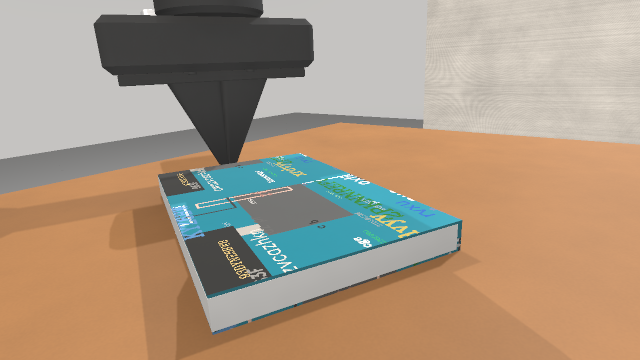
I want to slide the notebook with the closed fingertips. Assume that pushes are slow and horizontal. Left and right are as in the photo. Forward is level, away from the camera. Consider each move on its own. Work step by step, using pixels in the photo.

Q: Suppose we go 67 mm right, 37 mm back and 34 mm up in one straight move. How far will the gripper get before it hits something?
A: Path of the gripper's tip: [228, 164] to [329, 114]
Height above the table: 7 mm to 41 mm
Nothing is in the way.
Answer: All the way

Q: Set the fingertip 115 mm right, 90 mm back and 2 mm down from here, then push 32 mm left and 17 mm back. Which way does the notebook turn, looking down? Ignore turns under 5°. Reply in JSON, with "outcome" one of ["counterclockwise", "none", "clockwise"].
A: Center of mass: [275, 204]
Path: [449, 207] to [379, 226]
Looking along the push, its line passes 47 mm left of the center of mass.
Pushing on the left turns it clockwise.
Answer: {"outcome": "clockwise"}
